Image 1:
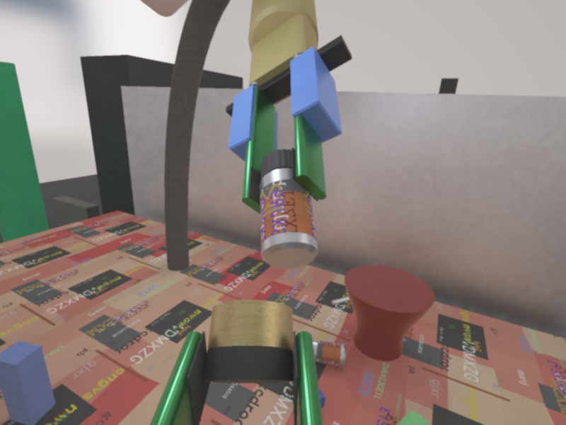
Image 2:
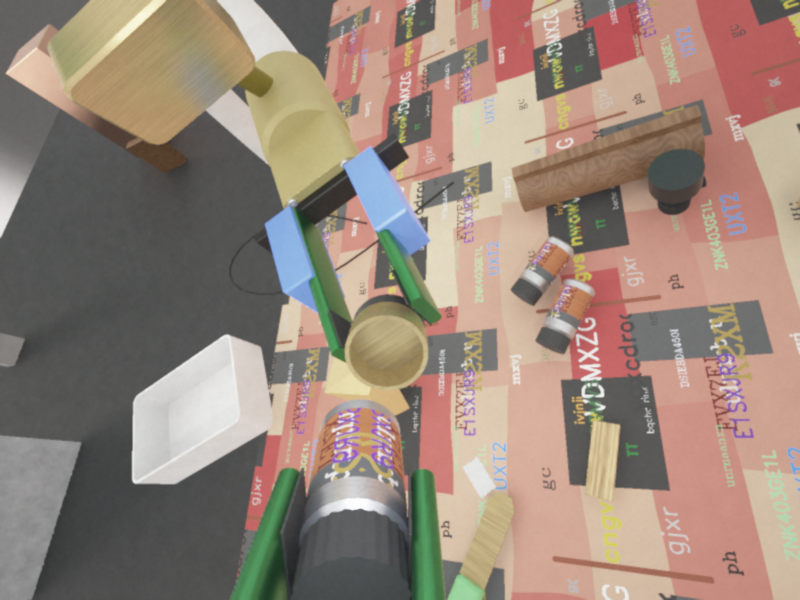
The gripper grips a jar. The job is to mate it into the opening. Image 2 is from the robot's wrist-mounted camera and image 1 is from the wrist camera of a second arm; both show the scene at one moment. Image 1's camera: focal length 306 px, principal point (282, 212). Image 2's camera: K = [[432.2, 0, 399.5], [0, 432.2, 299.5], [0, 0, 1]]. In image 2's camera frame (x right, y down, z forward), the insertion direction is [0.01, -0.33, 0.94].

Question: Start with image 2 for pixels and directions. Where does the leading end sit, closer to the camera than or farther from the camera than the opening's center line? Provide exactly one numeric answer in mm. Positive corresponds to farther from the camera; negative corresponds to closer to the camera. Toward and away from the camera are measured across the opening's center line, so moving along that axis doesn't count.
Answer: 16
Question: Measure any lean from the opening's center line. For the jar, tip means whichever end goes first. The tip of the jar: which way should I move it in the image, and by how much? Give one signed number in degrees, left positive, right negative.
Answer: -4°
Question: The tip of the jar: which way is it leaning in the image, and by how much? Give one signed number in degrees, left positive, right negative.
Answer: 4°
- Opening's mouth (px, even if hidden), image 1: (252, 310)
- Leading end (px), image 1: (290, 259)
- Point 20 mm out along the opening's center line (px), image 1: (255, 262)
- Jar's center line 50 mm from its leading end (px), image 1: (283, 174)
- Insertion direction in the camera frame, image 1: [0.00, 0.86, -0.52]
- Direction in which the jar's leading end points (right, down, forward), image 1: [0.06, 0.84, -0.55]
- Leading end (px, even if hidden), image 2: (360, 430)
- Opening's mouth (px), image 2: (386, 354)
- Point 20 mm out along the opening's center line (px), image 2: (383, 381)
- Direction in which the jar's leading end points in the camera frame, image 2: [-0.06, -0.33, 0.94]
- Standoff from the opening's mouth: 25 mm
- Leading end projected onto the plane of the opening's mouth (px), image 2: (366, 390)
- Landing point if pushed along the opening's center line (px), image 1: (290, 315)
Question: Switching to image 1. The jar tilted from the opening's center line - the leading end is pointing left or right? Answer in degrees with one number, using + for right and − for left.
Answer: 3
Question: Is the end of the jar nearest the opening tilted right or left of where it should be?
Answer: right
